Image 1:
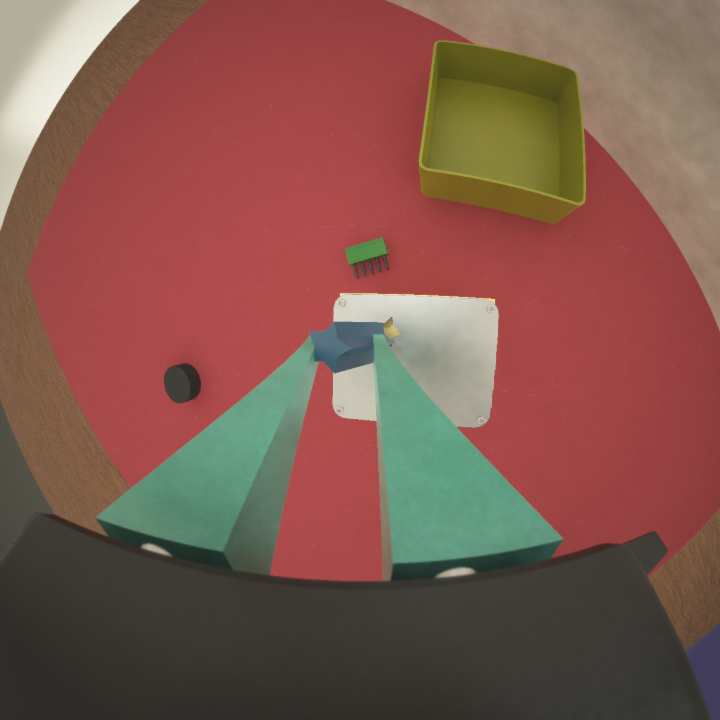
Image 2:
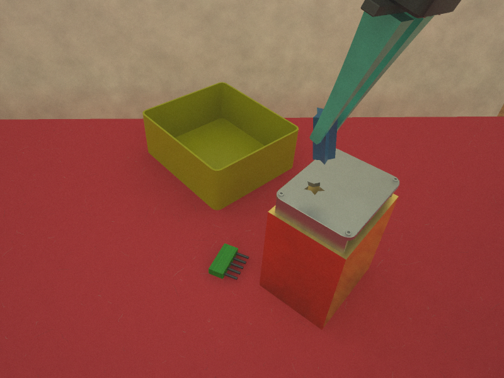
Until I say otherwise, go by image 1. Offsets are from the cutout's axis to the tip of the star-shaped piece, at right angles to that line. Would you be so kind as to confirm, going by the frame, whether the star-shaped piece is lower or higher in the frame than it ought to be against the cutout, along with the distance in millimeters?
Lower, 2.4 mm
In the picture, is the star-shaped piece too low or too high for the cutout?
It's too low in the picture.
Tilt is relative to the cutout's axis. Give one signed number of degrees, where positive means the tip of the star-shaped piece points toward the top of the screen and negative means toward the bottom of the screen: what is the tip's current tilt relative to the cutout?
-2
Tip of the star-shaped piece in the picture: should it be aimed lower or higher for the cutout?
higher
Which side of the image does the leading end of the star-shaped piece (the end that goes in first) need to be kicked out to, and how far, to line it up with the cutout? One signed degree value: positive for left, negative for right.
13°
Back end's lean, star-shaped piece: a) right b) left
b
